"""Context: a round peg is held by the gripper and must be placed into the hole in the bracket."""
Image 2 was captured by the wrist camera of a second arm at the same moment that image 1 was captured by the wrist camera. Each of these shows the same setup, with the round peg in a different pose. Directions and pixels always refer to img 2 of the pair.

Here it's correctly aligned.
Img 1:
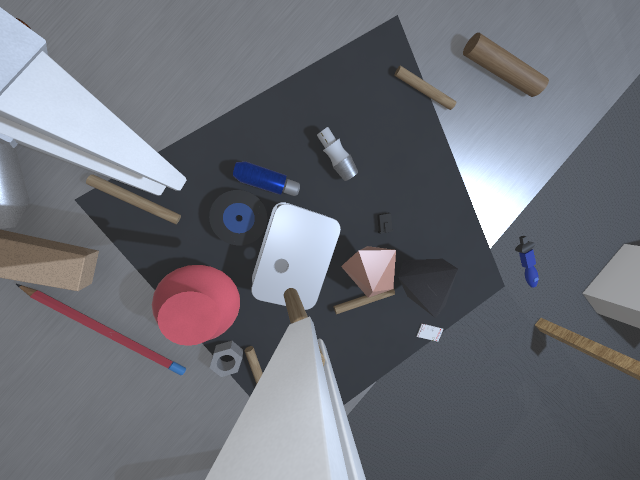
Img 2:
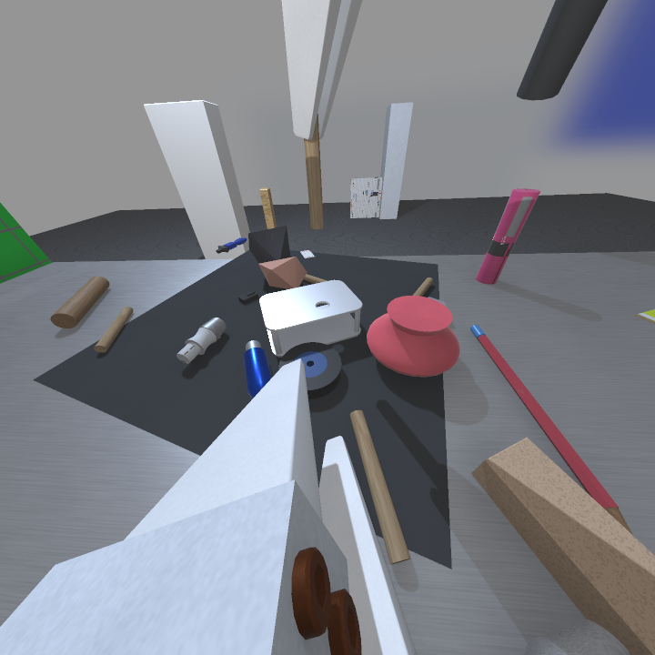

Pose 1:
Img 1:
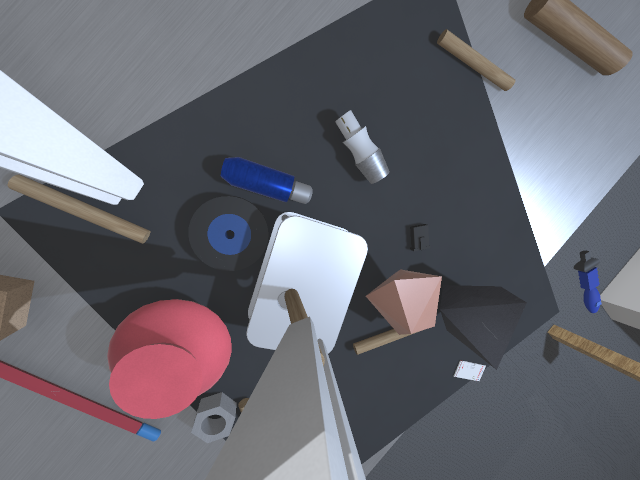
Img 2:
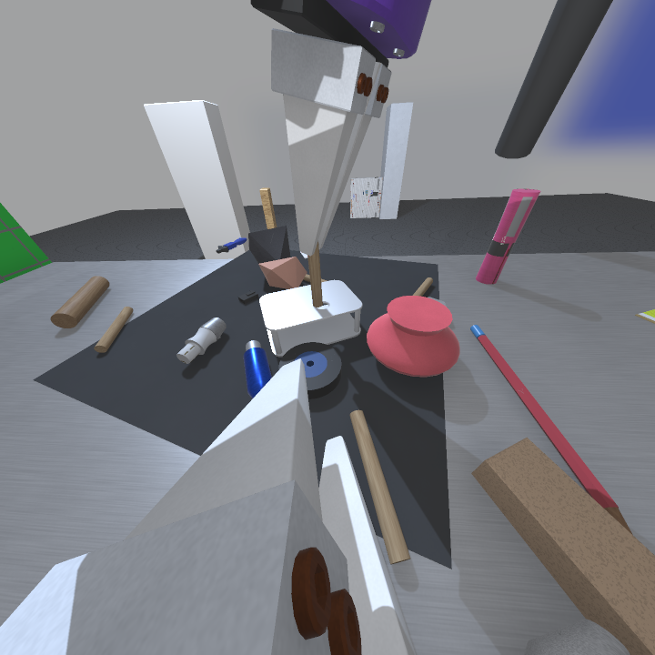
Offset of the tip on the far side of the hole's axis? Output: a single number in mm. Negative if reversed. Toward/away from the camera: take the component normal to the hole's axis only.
0

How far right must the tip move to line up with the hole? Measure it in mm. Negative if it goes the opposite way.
4
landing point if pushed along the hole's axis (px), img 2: (317, 305)

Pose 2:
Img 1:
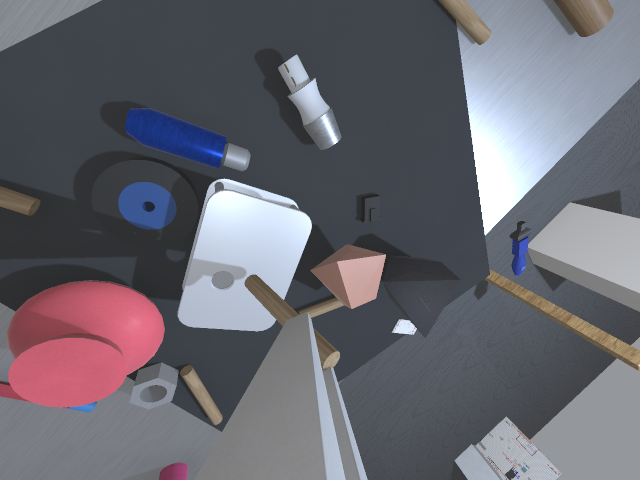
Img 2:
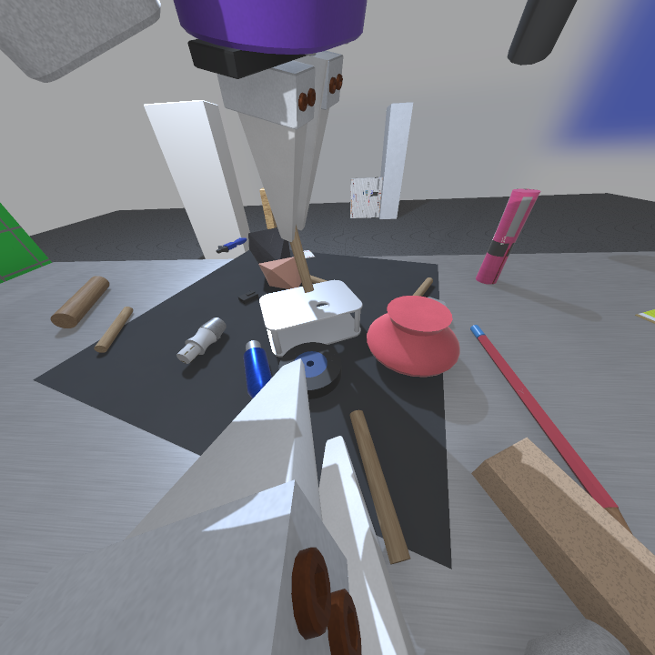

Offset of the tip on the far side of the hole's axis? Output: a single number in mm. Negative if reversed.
11

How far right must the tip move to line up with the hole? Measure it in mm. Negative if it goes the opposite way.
11
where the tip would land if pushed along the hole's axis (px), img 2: (310, 299)

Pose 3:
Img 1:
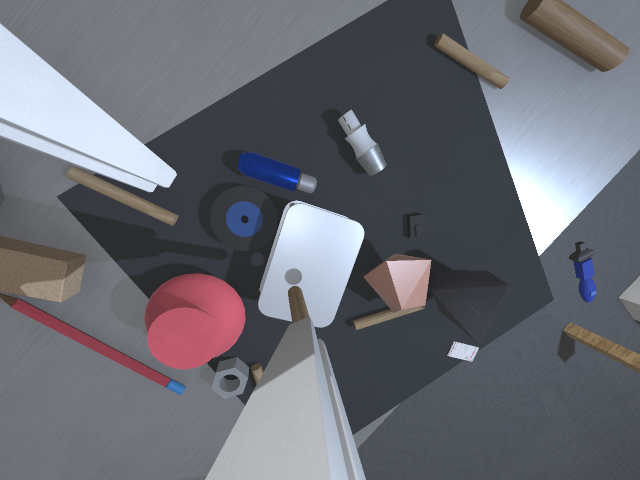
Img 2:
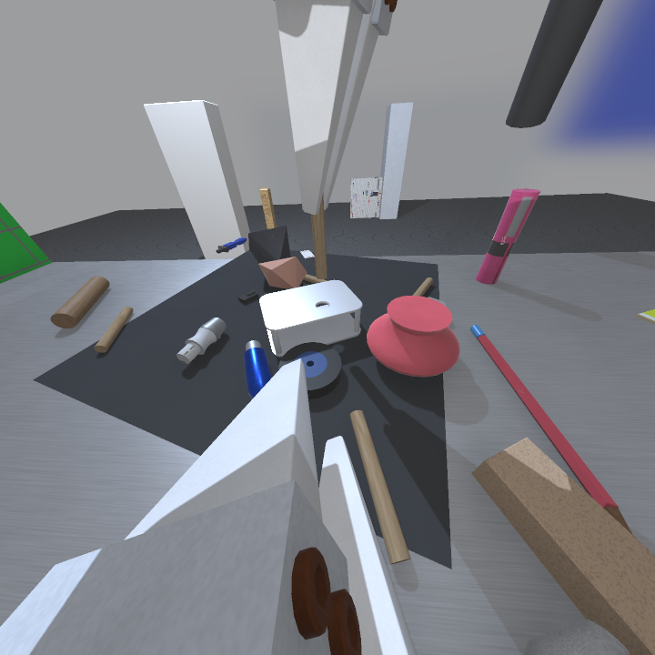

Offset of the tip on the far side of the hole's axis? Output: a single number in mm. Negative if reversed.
-1

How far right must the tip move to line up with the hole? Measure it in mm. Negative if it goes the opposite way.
-1
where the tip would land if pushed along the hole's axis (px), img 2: (323, 305)
